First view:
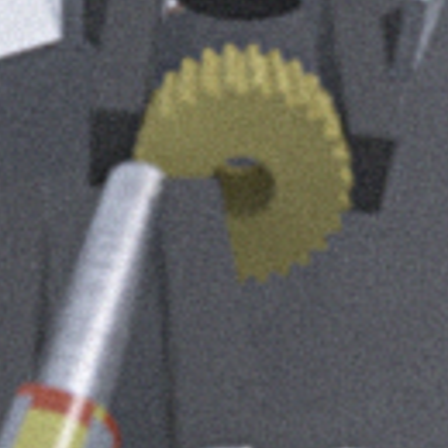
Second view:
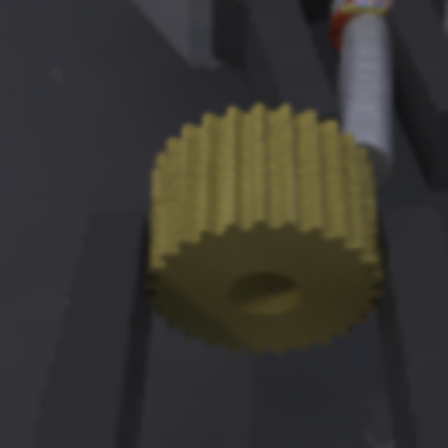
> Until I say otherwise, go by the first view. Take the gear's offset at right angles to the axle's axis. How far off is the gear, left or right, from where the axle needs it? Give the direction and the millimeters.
17 mm right
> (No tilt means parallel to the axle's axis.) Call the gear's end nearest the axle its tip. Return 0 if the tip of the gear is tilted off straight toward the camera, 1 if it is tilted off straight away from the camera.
0
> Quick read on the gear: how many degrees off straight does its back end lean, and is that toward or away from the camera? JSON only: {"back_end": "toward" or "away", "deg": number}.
{"back_end": "away", "deg": 15}
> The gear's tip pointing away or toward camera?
toward
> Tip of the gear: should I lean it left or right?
Left.
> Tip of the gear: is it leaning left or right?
Right.
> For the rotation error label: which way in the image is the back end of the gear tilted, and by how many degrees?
Left, 5°
